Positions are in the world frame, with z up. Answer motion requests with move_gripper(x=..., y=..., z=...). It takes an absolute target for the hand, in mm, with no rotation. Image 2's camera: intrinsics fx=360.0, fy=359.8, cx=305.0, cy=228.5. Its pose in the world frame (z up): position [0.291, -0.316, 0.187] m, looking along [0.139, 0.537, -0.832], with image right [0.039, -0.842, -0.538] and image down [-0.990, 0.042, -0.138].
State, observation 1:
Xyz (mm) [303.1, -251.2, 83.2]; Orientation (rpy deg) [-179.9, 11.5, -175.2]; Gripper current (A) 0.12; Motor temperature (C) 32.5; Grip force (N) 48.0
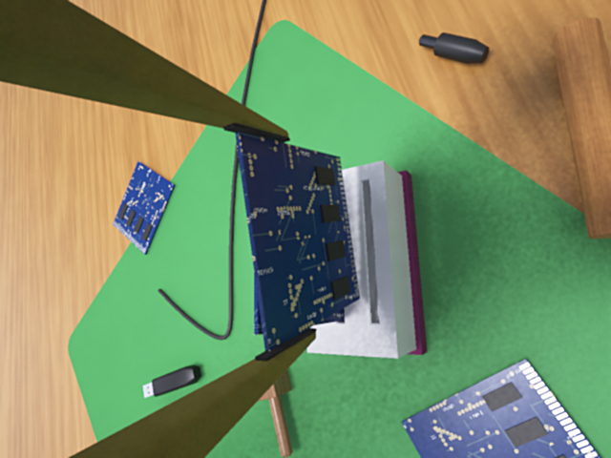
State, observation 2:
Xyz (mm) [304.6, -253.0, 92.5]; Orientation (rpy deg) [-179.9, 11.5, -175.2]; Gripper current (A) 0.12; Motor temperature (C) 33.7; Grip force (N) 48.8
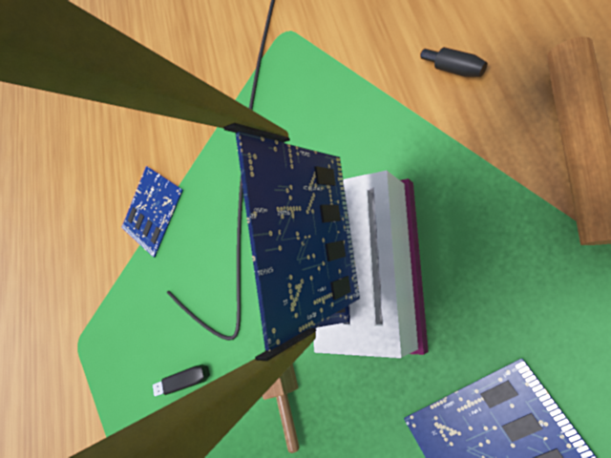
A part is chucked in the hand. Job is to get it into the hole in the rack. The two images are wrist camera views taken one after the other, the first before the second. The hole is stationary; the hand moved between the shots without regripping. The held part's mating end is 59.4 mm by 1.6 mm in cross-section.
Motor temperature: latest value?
33.7 C
